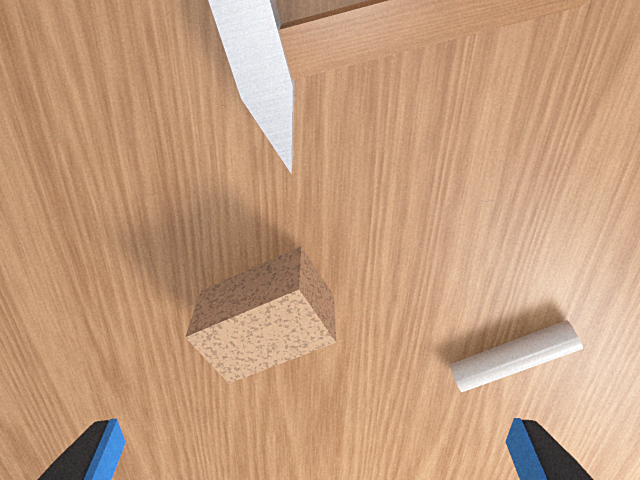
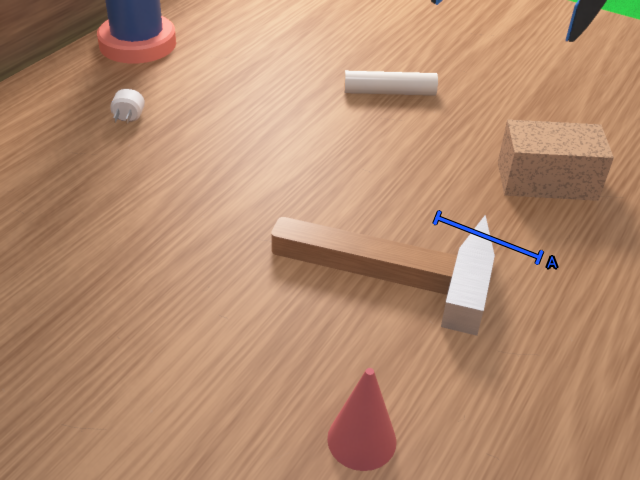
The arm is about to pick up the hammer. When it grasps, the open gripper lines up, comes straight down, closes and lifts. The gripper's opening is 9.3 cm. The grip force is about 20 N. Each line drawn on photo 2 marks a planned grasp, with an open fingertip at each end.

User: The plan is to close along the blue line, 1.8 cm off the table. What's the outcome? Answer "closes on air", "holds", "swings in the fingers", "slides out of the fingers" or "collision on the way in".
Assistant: swings in the fingers
